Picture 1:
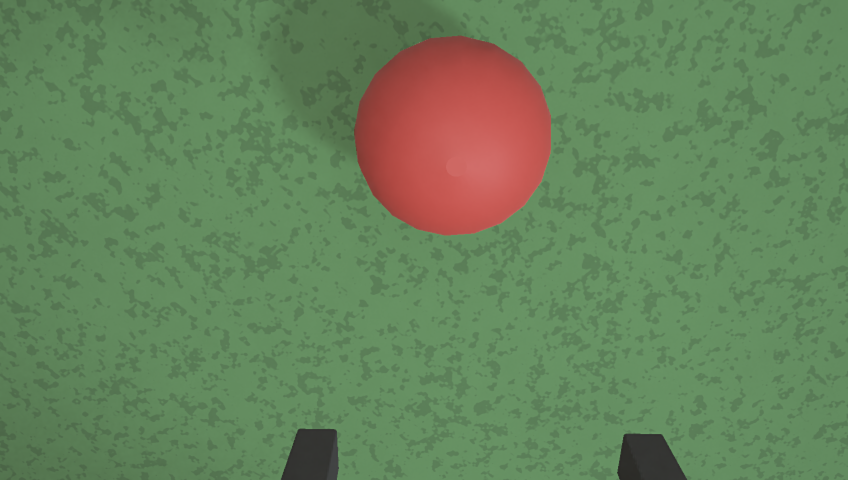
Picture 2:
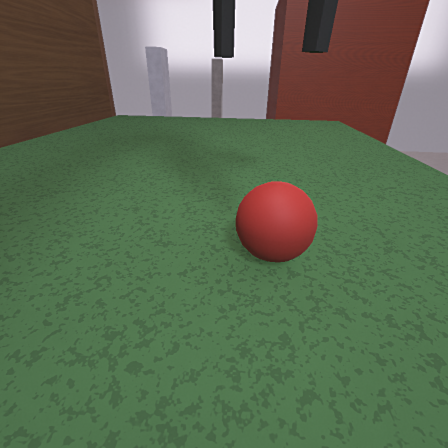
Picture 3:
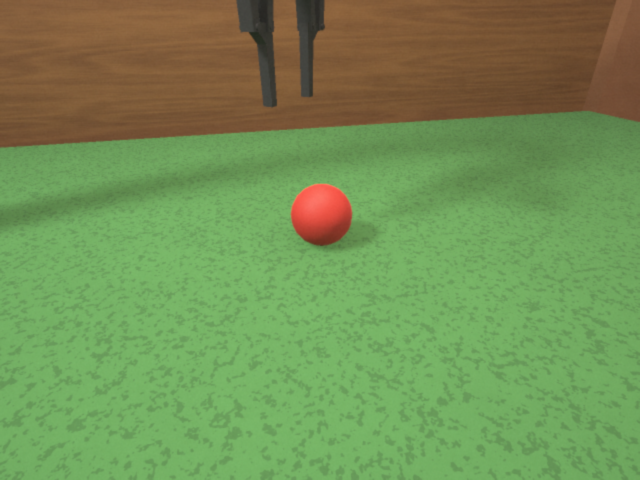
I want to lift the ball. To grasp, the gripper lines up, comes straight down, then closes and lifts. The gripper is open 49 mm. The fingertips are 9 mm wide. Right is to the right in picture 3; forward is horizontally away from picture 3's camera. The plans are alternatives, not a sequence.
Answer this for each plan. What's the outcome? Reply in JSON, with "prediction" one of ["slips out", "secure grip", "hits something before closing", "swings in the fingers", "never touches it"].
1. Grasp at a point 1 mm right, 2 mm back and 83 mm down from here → {"prediction": "never touches it"}
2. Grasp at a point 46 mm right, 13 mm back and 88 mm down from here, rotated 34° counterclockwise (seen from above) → {"prediction": "slips out"}
